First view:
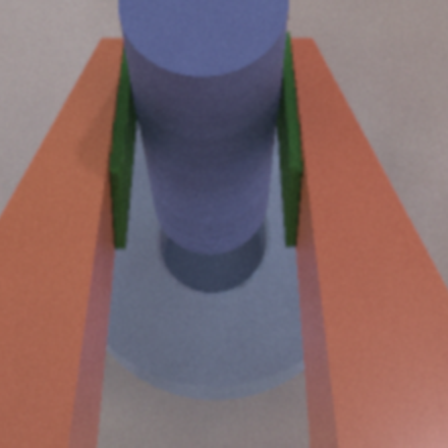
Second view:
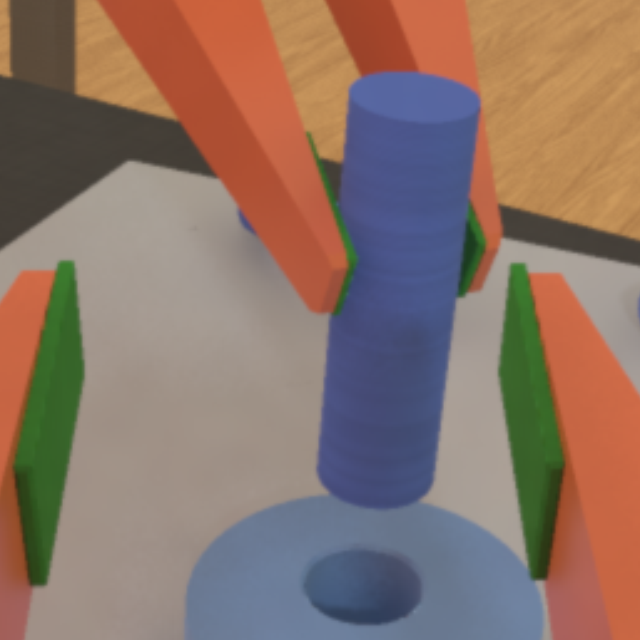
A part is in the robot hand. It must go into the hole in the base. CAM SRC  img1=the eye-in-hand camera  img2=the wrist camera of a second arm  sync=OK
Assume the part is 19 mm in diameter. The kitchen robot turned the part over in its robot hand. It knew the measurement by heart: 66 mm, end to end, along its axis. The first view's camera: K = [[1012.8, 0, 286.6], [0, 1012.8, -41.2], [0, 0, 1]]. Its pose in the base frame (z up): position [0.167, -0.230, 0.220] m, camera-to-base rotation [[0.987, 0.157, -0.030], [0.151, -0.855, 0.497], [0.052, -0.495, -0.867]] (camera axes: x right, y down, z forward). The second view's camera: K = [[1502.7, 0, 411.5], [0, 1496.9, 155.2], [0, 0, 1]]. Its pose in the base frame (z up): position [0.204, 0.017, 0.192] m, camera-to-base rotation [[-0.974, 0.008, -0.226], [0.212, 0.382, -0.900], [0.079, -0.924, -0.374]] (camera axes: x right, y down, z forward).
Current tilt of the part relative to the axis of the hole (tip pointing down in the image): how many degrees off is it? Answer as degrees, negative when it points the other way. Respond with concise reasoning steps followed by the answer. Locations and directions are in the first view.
Tip at [211, 197]
50 mm back along its center line: [206, 62]
If it were straight, that would be at [206, 78]
The difference has a component of 16.6 px up in the image
At about 7.48 px/mm, that's 16.6 / 7.48 = 2.2 mm
Its rear end leans asin(2.2 / 50) = 3° that way, so its tip points down in the image
So: 3
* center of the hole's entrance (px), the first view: [213, 237]
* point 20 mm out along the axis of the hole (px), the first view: [211, 206]
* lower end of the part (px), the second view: [375, 472]
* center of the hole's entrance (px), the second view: [363, 582]
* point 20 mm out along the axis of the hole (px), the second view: [372, 482]
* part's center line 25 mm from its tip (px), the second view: [389, 339]
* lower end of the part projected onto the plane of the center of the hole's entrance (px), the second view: [366, 585]
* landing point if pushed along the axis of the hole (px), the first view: [212, 232]
